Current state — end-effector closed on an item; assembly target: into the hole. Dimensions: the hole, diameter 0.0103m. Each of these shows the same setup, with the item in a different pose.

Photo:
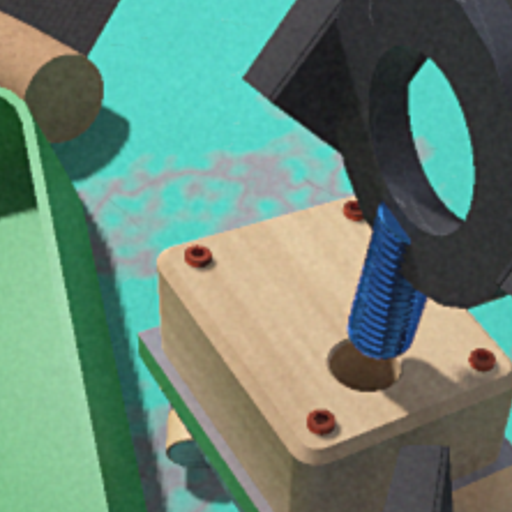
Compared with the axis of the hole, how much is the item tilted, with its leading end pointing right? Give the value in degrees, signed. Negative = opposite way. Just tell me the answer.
-6
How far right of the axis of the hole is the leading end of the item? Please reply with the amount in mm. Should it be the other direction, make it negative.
+1
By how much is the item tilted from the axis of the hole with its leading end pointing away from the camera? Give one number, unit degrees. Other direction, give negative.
+6

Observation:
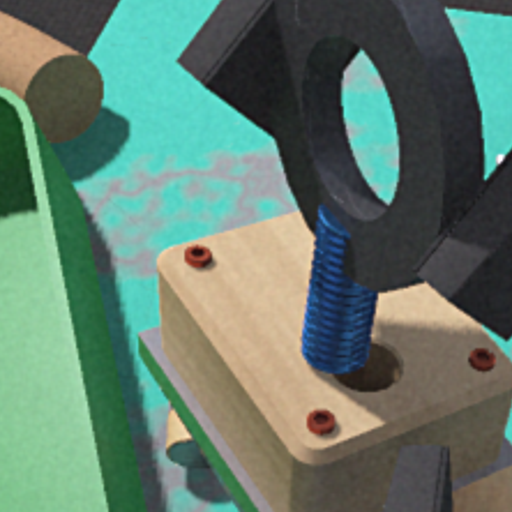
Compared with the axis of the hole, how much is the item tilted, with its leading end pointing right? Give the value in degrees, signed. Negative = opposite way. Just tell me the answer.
-2
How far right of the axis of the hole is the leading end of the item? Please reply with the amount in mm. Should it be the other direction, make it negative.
-5
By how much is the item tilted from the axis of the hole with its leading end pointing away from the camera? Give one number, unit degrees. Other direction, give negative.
-4

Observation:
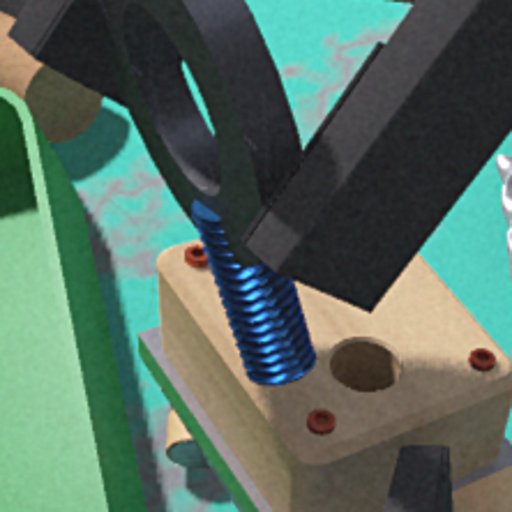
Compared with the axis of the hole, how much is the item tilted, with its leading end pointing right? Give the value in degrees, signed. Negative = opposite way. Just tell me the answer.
+17
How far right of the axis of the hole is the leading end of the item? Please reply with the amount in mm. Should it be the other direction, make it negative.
-11
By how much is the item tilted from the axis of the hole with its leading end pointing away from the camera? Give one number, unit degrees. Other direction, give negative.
-13

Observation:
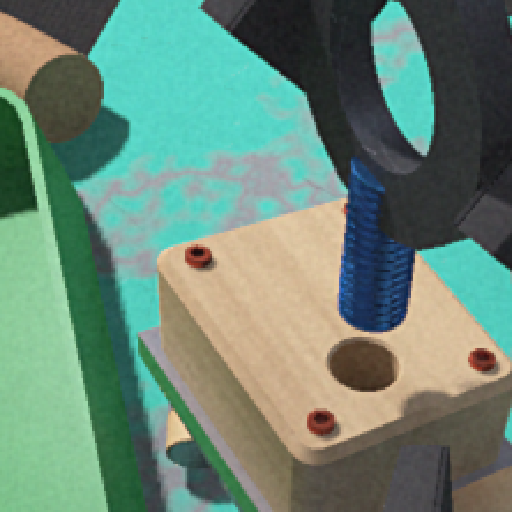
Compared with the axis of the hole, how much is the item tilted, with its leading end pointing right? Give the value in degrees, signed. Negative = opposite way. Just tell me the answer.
0
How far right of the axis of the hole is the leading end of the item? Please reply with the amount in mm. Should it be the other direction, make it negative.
0
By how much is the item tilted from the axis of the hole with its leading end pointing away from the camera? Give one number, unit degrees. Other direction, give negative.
0

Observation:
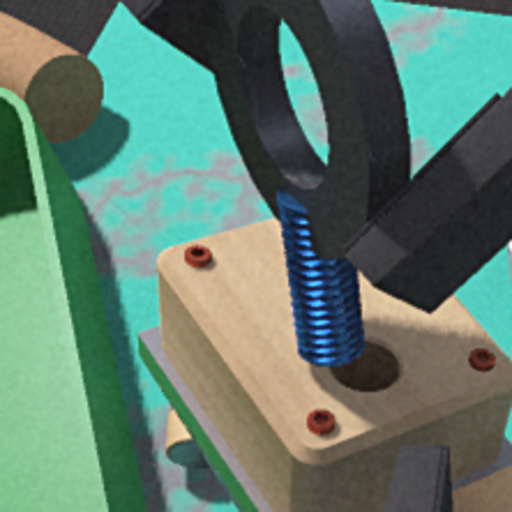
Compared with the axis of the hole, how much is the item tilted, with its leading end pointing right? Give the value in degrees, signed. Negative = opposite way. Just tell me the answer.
+9
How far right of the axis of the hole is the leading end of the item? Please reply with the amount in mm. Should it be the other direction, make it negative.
-5
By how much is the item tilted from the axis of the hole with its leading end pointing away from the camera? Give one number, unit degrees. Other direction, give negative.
-10

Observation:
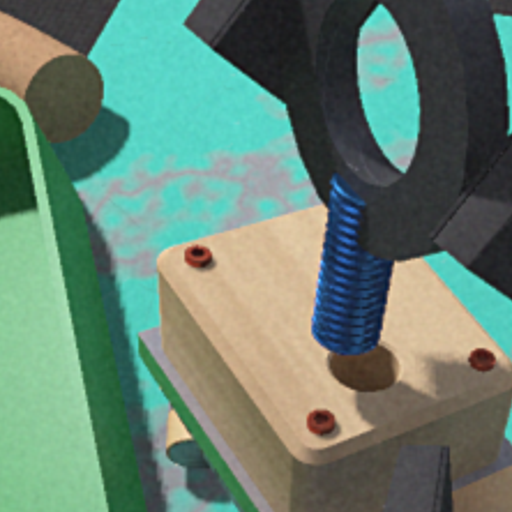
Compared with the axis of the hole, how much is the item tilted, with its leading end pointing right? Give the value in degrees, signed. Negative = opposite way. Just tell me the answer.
-3
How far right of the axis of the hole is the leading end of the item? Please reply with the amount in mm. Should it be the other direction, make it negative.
-3
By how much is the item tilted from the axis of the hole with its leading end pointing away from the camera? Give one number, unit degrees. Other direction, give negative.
-6

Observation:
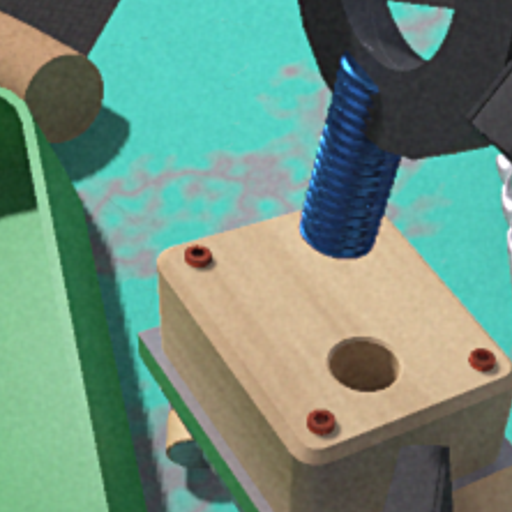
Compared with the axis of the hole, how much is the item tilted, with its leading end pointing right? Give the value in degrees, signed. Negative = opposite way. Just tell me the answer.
-8
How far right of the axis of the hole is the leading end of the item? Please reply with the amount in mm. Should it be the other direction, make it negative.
-6
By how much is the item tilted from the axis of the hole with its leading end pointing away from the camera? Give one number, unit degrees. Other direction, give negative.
-2

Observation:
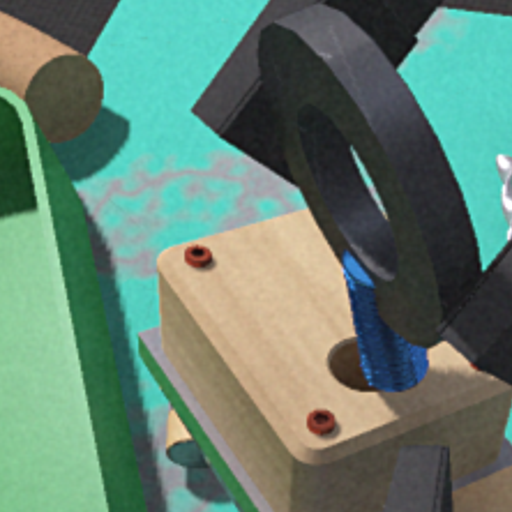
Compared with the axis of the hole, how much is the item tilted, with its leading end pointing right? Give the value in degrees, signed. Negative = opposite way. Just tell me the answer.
+9
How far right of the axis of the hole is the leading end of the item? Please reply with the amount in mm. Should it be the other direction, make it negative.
+4
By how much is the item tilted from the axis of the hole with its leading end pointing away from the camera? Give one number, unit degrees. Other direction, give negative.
+10
